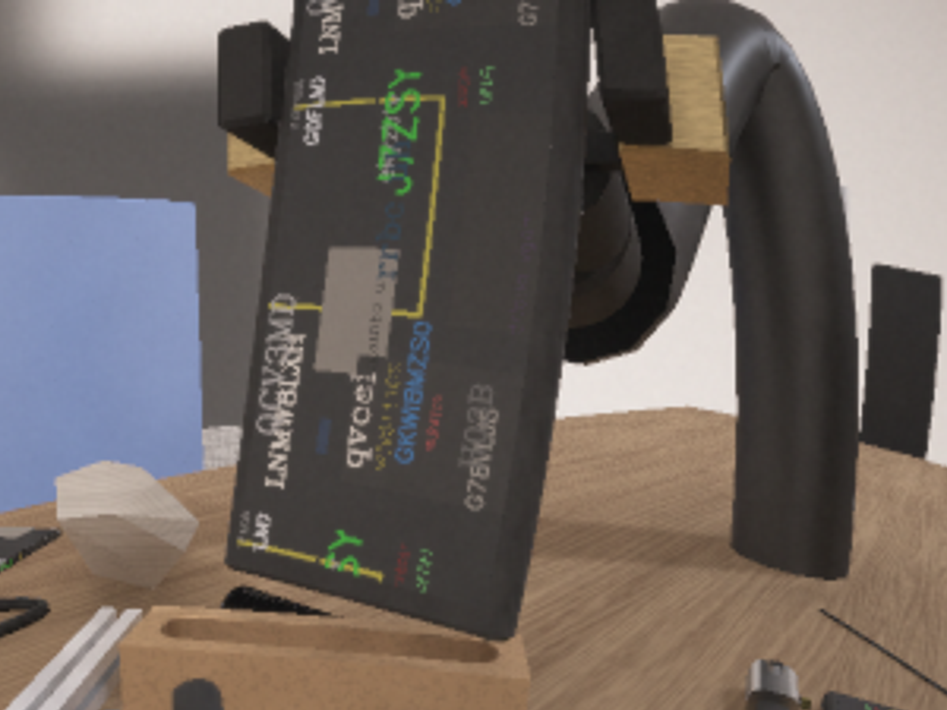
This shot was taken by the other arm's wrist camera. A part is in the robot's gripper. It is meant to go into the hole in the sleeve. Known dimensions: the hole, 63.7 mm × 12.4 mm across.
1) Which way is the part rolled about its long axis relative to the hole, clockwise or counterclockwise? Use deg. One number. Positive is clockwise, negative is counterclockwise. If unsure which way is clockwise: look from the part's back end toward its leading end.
24.7

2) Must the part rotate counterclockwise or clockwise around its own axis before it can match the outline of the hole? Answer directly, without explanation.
Counterclockwise

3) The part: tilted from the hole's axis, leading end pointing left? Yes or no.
Yes
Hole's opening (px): (327, 637)
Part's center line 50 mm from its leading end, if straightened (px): (365, 322)
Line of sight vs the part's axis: 80.5°

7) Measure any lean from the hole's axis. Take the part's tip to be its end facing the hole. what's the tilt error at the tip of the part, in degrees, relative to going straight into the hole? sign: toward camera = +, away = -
+8.6°

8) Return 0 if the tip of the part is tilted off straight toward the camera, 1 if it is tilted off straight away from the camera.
0

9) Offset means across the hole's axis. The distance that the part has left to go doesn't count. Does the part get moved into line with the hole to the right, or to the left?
left

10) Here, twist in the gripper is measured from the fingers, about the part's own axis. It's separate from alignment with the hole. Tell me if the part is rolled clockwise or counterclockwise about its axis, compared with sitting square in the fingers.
Clockwise
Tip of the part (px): (359, 600)
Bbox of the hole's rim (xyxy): [162, 616, 497, 662]
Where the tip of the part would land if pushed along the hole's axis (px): (357, 639)
